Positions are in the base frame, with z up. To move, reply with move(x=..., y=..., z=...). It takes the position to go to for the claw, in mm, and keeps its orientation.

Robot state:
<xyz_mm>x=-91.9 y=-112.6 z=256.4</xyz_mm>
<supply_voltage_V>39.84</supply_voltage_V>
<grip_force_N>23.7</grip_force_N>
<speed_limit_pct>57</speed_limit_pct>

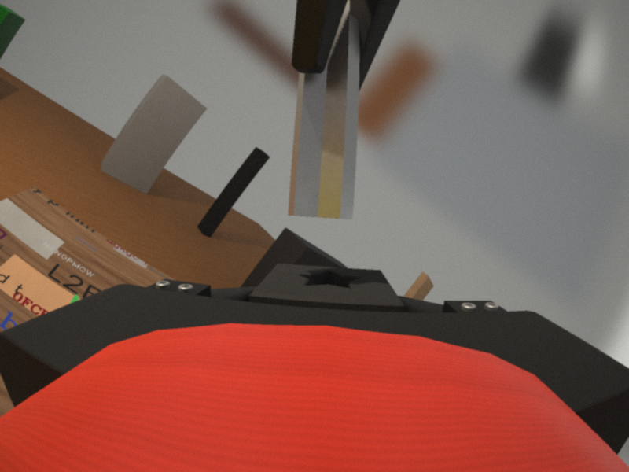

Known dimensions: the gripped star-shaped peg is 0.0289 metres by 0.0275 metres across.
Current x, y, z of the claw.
x=-91.9 y=-112.6 z=256.4
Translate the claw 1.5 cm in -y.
move(x=-91.9, y=-127.6, z=256.4)
